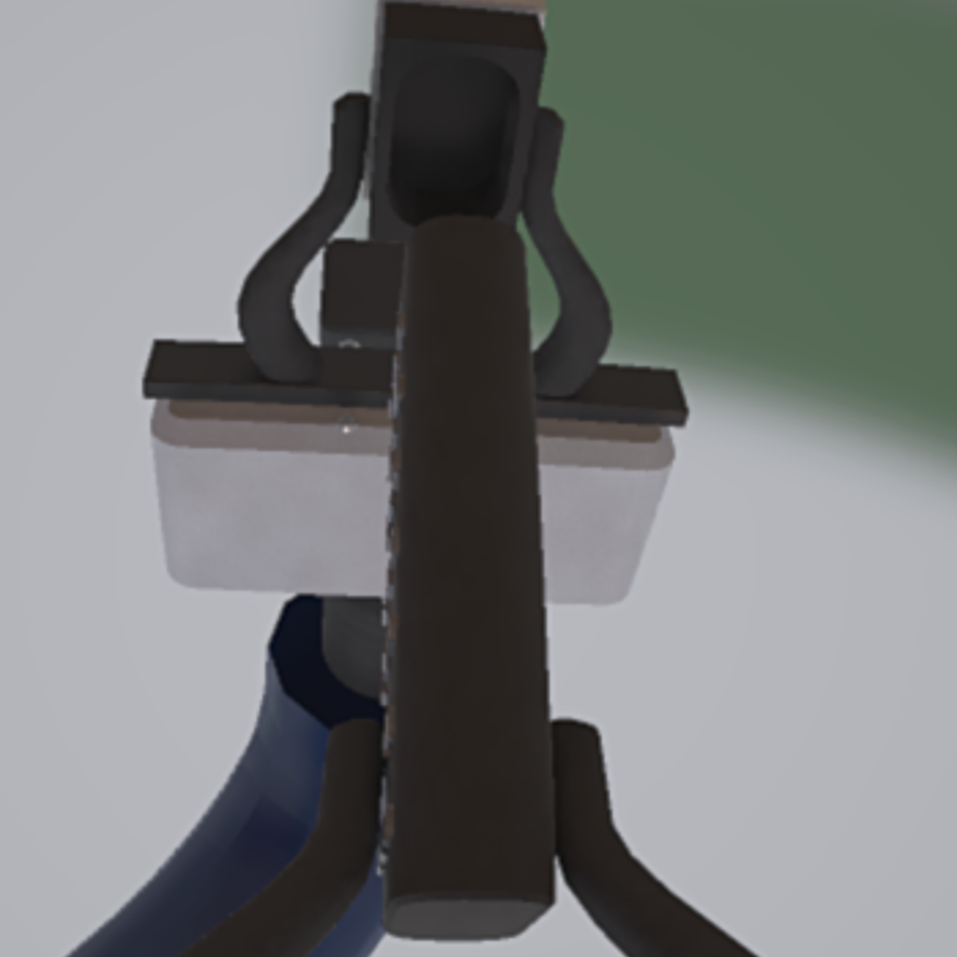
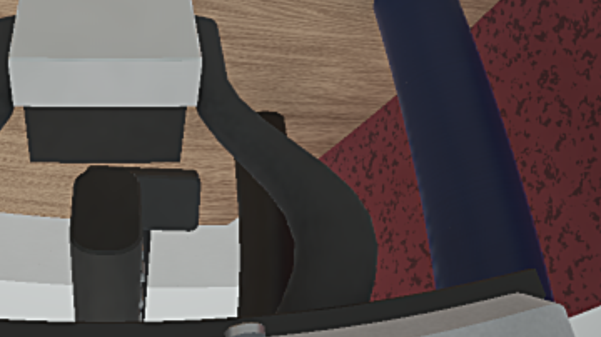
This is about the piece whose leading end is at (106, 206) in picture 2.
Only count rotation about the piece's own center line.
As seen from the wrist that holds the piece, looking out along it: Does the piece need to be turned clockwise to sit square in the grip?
no

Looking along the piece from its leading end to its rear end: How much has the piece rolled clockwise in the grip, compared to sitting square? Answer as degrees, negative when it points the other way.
-7

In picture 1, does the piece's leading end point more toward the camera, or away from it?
away

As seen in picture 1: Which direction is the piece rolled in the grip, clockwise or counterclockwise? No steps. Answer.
clockwise

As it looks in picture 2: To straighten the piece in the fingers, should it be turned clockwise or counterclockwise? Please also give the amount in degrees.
clockwise, 7°

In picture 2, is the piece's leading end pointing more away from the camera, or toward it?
toward
